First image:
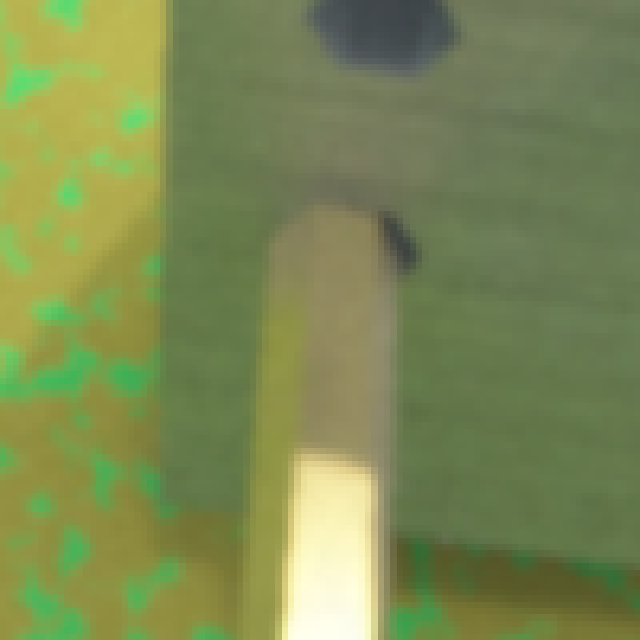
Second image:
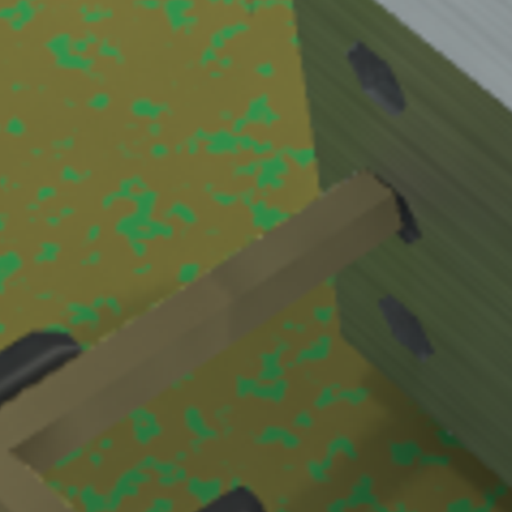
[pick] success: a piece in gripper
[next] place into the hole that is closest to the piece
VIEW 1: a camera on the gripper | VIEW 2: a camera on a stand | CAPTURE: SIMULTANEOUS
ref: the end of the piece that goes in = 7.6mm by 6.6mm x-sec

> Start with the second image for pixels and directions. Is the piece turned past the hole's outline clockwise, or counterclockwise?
clockwise
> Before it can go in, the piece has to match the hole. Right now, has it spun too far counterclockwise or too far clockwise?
clockwise
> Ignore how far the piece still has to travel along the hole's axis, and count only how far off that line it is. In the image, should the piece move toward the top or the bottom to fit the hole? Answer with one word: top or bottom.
bottom
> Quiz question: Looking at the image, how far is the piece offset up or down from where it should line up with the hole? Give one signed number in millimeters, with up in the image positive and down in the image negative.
+1.4 mm
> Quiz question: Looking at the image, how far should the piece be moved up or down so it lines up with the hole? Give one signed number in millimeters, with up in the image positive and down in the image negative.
-1.4 mm
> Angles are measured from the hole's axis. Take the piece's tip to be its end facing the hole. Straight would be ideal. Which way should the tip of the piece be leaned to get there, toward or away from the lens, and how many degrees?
Toward the lens, 10°
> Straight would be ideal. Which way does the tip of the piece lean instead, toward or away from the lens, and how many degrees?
Away from the lens, 10°
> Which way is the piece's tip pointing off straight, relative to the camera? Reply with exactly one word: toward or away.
away
